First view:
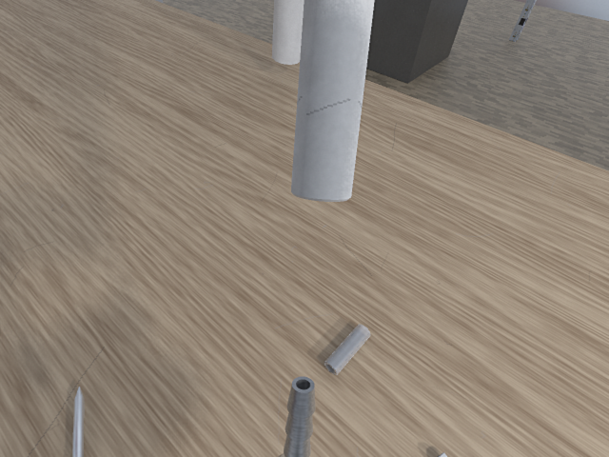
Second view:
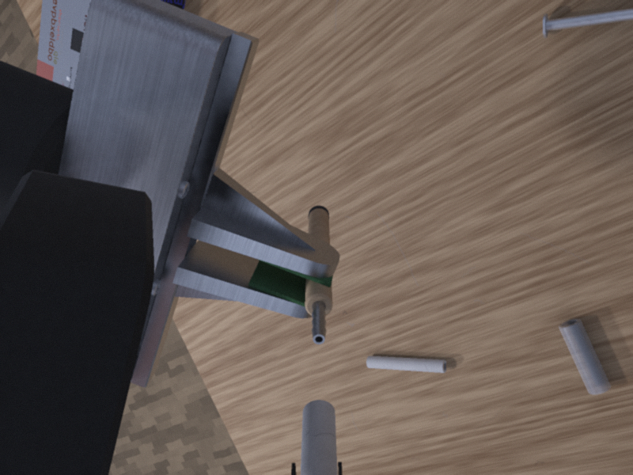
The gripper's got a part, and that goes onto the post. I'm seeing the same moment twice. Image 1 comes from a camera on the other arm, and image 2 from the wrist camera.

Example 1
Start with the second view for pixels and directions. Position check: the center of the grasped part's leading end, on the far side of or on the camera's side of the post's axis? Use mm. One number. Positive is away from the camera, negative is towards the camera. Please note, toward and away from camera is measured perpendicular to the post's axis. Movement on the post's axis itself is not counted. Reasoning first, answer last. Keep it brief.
The second view: leading end at [318, 411], post at [318, 339]
The first view: leading end at [320, 196], post at [303, 384]
Let g be the gap along the axis, d the offset away from the second view's camera, and s the offset to the right in the second view
s ≈ 0.0 mm
In the second view it looks 15.6 mm out along the axis: 0.59 g + 0.81 d = 15.6
In the first view it looks 0.0 mm across the axis (right is positive): 0.93 d - 0.37 s = 0.0
Solving: g = 26.4 mm, d = 0.0 mm
=> 0.0
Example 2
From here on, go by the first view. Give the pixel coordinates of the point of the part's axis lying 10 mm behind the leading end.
[329, 106]
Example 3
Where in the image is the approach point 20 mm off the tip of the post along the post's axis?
[315, 249]
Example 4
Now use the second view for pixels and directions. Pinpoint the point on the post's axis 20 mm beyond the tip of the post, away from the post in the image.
[318, 390]
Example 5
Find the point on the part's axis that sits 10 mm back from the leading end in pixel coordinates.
[319, 446]
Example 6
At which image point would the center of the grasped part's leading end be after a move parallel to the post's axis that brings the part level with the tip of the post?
[318, 339]
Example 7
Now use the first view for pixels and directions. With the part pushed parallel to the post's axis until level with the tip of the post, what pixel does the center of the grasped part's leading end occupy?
[303, 384]
